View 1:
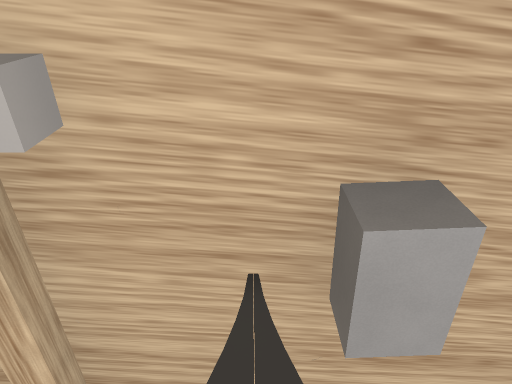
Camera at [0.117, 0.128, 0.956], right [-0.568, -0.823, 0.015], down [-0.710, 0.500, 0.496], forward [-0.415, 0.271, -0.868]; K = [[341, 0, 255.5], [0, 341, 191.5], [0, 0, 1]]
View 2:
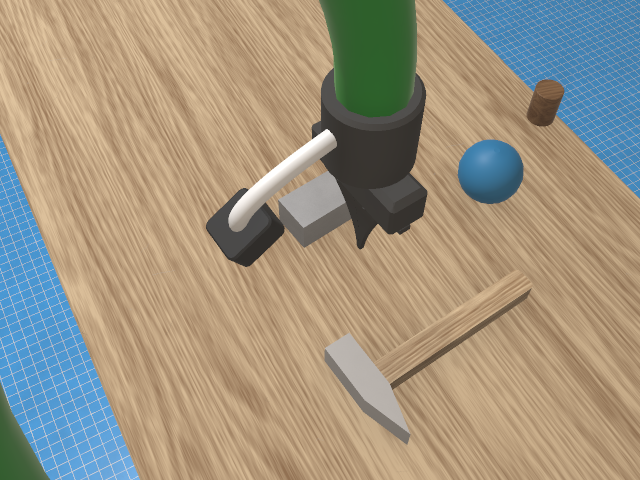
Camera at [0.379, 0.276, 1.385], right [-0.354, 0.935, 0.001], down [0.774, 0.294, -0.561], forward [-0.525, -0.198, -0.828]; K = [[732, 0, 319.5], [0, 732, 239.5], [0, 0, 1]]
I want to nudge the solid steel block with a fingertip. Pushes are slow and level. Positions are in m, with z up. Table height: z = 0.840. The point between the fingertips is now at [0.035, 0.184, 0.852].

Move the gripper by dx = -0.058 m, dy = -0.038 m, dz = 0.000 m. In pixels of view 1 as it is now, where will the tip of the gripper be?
[396, 318]

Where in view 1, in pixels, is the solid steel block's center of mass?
[391, 270]

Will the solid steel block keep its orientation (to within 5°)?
No.
